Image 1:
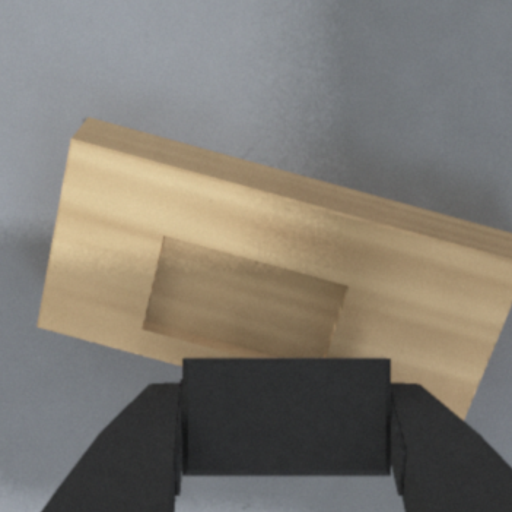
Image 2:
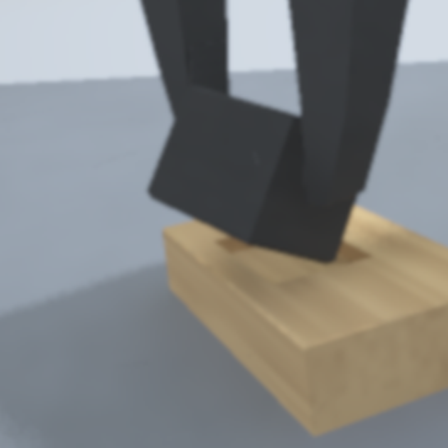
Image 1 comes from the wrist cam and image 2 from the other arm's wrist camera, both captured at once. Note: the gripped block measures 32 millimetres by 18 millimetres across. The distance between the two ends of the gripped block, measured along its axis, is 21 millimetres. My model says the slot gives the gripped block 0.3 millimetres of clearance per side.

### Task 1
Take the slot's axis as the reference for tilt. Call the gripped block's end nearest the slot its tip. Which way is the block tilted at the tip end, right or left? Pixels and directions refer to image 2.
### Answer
Left
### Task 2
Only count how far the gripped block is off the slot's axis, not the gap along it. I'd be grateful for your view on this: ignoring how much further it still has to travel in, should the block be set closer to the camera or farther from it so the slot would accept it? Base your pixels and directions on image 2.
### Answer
farther
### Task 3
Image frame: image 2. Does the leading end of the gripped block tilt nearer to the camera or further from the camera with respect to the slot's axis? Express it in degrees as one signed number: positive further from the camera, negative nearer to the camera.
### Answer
-11
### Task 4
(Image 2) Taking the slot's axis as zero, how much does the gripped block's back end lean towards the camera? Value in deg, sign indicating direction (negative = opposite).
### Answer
-11
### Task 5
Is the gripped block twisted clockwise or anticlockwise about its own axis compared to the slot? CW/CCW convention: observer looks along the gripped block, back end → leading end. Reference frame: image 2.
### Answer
Anticlockwise
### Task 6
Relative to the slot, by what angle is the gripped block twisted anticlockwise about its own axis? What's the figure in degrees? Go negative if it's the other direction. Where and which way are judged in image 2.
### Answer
15
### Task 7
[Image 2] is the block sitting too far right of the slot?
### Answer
no
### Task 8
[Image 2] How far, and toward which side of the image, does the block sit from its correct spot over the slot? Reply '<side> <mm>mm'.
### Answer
left 8.7mm
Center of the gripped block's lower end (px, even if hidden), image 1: (280, 409)
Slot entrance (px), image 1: (243, 308)
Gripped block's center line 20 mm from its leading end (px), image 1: (286, 416)
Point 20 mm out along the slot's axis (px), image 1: (230, 364)
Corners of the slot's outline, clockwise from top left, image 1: (163, 235), (349, 286), (319, 377), (141, 329)
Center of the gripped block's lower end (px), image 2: (235, 230)
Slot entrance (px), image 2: (289, 248)
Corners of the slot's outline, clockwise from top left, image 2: (213, 240), (303, 218), (373, 256), (272, 284)
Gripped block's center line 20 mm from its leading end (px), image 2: (277, 116)
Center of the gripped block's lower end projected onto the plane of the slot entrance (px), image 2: (242, 281)
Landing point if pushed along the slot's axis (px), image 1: (283, 384)
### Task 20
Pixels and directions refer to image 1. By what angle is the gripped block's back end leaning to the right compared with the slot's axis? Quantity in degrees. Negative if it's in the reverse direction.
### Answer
2
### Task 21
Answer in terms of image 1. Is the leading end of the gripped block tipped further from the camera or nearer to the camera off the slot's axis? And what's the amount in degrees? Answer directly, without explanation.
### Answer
Further, 29 deg
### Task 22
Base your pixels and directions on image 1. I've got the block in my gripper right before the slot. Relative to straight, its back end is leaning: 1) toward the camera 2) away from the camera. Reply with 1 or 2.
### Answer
1
